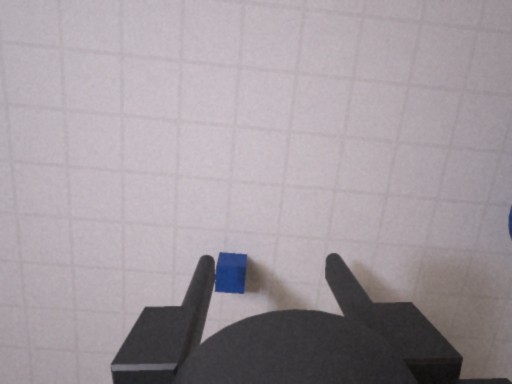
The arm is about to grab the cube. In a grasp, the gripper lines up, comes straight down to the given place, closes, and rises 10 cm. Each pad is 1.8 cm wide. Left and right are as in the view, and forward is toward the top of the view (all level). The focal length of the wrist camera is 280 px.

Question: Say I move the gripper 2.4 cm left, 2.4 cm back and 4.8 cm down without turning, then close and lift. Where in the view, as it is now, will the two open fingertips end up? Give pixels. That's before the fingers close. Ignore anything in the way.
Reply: (191, 267) and (273, 266)

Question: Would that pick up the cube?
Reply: Yes
